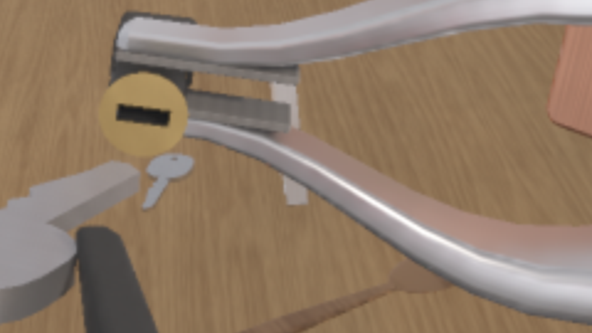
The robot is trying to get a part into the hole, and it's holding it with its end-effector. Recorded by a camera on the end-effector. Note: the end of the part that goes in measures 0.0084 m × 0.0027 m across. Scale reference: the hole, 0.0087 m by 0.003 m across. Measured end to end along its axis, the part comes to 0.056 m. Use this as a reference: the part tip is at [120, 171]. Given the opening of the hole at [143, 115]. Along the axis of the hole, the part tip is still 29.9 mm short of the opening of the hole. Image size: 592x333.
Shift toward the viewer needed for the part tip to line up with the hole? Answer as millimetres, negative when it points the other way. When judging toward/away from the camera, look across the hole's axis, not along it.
-1
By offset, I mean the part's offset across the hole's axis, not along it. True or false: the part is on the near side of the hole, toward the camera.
True
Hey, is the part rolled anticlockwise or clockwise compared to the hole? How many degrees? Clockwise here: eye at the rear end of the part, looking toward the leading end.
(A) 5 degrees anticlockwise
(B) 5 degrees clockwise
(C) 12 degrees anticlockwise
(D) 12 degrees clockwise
A
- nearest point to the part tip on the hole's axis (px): [131, 179]
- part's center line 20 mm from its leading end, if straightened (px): [108, 227]
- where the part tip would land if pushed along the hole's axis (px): [133, 108]
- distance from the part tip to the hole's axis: 2 mm
